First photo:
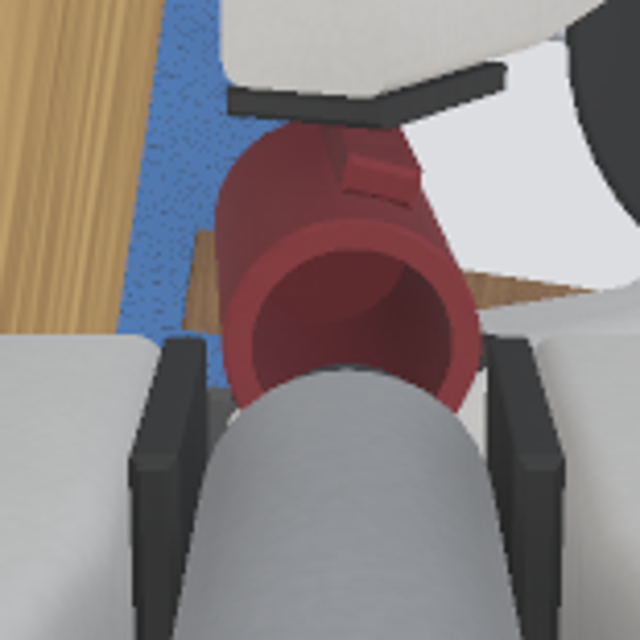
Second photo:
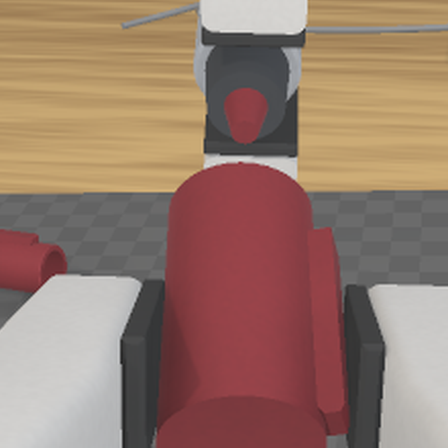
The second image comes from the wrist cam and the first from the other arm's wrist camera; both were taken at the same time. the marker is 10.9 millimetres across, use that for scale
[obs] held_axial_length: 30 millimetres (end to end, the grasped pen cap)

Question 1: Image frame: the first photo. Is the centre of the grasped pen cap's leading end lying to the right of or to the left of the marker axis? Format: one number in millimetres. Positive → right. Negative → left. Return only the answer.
0.3
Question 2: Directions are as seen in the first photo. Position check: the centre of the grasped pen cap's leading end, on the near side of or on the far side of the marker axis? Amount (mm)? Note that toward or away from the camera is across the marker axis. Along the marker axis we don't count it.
far side, 0.1 mm
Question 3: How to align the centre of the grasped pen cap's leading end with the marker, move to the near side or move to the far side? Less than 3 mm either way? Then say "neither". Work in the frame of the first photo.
neither
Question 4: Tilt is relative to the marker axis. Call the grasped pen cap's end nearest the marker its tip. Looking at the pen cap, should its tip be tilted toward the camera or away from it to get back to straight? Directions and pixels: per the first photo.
toward
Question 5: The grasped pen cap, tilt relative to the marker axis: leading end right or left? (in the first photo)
right
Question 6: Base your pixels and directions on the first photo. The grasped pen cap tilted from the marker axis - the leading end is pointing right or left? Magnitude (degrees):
right, 4 deg
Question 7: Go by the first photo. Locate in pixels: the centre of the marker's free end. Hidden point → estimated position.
[346, 424]
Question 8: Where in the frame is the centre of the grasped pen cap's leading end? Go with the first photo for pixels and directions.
[352, 347]
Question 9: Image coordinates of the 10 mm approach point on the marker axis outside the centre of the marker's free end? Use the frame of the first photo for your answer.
[346, 372]
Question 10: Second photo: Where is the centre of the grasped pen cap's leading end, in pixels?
[240, 215]
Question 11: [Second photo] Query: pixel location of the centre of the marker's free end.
[244, 132]
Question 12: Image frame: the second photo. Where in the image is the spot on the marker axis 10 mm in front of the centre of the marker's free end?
[242, 185]
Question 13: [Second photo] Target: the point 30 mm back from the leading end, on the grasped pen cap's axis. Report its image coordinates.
[241, 444]
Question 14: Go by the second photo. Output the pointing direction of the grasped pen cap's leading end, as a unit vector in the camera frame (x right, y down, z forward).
[-0.01, -0.79, 0.62]
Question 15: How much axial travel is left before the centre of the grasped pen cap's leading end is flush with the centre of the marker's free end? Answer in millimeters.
15.7 mm
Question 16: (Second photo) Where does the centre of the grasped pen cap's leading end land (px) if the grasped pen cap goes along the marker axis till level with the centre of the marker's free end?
[244, 130]
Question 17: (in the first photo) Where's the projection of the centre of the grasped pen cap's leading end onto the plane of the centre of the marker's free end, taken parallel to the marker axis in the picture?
[353, 425]
